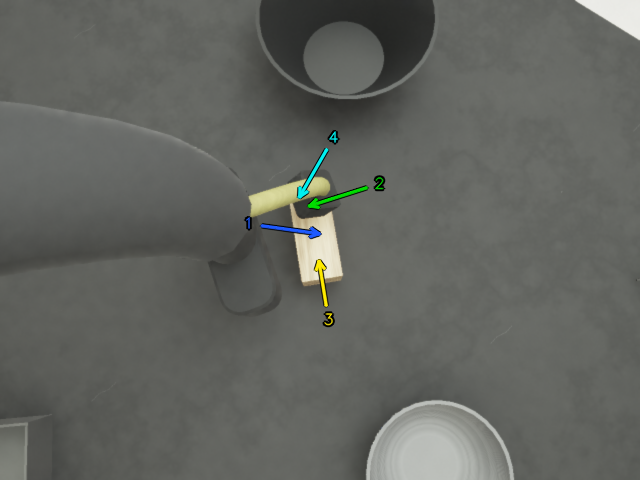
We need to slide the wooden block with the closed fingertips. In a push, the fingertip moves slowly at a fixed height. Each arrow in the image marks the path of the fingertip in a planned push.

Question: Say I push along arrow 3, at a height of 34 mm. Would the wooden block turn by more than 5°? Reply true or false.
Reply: false
